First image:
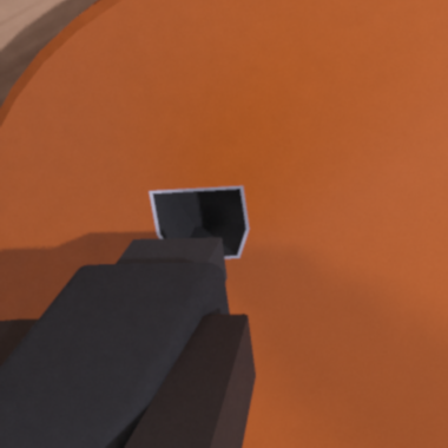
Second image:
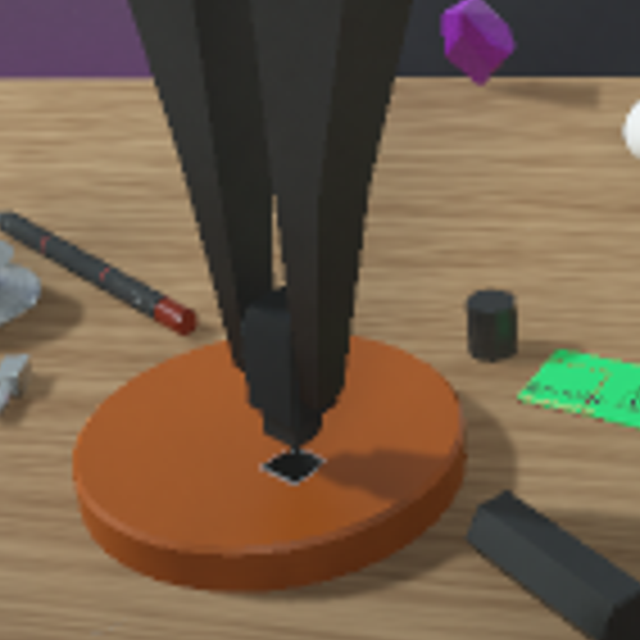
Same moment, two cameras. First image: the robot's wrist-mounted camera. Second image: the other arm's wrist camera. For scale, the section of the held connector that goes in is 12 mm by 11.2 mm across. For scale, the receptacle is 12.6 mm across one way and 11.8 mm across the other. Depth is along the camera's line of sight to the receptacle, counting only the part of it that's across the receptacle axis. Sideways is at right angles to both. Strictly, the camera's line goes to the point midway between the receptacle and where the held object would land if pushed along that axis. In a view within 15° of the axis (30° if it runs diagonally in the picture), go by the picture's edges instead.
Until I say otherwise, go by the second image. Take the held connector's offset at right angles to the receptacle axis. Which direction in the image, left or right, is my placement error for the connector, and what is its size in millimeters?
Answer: Right, 1.2 mm
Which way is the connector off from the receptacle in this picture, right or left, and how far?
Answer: Right, 1.2 mm
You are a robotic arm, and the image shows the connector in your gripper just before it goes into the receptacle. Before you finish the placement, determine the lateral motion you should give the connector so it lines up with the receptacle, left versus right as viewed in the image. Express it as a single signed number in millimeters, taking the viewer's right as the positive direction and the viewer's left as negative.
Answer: -1.2 mm
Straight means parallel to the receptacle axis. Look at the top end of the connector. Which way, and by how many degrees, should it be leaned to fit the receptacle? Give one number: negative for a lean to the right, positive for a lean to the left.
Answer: +2°
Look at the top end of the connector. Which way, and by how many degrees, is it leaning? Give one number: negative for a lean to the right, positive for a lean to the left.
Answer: -2°
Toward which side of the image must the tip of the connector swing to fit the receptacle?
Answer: Right
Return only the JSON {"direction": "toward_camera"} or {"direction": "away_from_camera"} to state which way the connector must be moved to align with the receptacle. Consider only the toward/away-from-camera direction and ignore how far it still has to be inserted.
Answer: {"direction": "toward_camera"}
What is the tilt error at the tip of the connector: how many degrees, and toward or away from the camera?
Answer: 2° away from the camera
